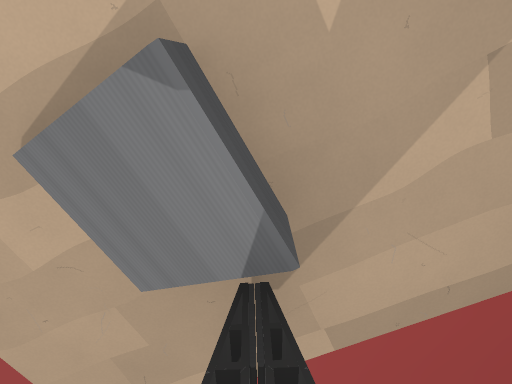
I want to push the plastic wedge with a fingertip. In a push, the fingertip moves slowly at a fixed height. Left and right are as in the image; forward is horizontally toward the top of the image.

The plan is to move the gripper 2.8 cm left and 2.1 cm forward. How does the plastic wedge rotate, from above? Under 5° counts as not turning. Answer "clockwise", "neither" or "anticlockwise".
clockwise

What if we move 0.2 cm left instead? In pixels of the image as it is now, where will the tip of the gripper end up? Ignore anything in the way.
(249, 300)

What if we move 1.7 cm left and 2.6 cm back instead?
(206, 357)

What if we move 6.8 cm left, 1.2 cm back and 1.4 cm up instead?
(22, 371)

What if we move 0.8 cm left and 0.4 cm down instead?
(231, 292)
